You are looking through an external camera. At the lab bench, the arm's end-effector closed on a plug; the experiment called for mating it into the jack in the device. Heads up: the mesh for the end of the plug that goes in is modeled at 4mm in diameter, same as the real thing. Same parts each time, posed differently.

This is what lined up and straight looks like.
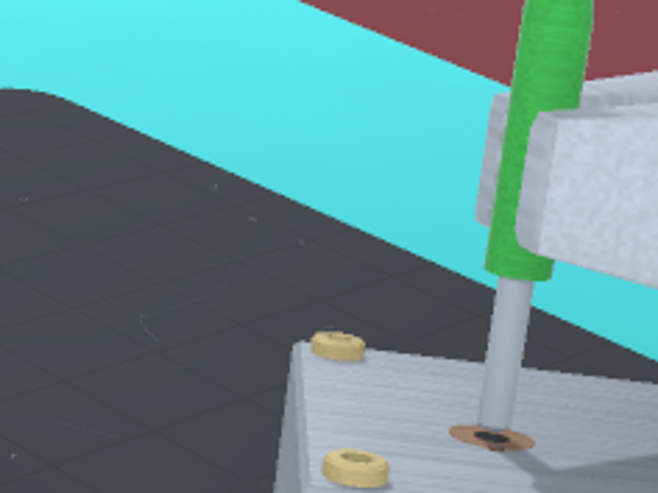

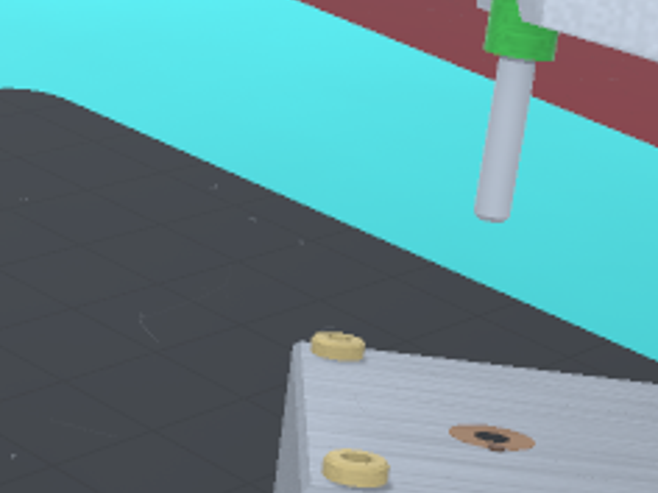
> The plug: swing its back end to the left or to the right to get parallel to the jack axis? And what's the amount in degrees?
left, 1 deg
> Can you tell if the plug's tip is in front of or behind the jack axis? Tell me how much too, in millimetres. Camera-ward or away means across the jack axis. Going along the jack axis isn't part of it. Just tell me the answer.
in front, 1.6 mm
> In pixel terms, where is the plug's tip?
(490, 219)
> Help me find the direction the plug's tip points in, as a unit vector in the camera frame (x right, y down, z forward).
[-0.14, 0.95, 0.29]
